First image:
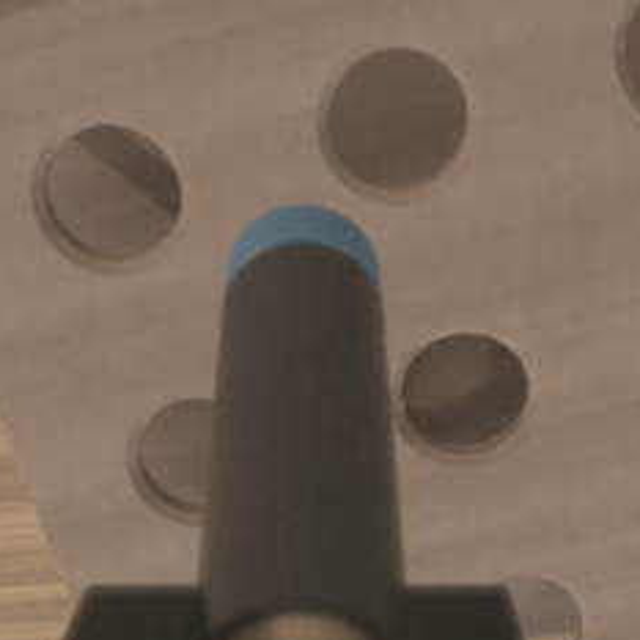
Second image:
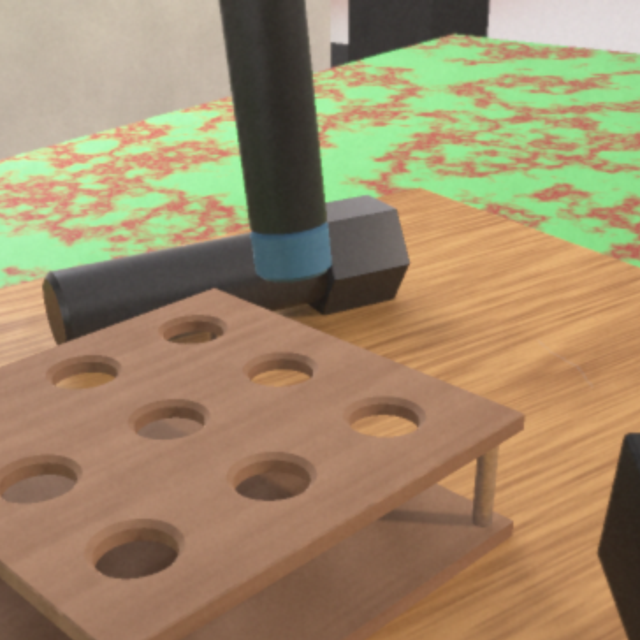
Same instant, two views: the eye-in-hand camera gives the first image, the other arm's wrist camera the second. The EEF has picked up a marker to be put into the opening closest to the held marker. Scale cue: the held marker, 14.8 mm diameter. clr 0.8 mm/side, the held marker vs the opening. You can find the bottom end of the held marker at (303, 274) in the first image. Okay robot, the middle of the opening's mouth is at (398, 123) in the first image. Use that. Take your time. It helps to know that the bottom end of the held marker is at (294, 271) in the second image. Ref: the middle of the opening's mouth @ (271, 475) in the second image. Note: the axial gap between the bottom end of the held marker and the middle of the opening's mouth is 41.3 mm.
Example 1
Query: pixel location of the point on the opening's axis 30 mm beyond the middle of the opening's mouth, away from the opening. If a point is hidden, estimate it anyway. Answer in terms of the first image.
(400, 195)
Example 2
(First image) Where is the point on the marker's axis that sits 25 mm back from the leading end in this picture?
(302, 397)
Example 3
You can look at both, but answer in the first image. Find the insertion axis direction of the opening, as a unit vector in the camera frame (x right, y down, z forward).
[0.00, -0.51, 0.86]
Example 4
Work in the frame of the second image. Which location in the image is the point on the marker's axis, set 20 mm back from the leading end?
(281, 166)
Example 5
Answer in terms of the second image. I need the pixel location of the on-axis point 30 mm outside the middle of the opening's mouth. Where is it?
(264, 344)
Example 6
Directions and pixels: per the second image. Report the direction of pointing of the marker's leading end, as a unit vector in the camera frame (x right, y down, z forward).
[0.11, 0.87, 0.47]
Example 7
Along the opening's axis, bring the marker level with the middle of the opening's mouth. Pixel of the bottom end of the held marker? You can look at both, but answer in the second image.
(300, 453)
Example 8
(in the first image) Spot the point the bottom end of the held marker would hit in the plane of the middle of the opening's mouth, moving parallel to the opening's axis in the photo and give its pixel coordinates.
(318, 162)
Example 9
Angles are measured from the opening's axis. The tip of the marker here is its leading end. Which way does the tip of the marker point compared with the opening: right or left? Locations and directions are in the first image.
Left
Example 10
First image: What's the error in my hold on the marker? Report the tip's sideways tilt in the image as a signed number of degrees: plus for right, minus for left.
-2°
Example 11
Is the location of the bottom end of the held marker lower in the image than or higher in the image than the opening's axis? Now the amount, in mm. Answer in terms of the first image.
4.4 mm lower
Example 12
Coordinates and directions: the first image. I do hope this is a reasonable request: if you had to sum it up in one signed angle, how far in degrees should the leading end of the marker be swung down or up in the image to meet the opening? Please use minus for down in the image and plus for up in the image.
-6°
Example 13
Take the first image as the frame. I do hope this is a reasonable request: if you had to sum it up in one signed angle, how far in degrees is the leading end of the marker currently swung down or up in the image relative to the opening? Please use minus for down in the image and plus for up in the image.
+6°
